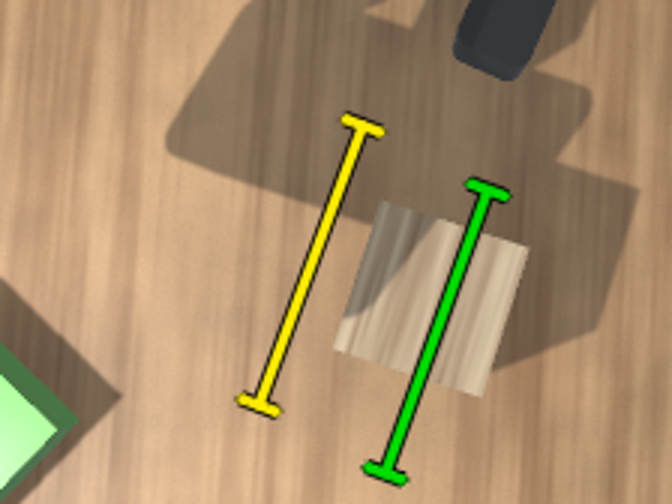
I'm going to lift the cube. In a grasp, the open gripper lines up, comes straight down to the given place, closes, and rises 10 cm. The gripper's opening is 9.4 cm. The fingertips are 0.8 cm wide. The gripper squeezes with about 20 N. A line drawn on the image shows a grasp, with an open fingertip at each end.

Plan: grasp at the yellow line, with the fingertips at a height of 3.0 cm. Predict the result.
The fingers miss it, and close on air.
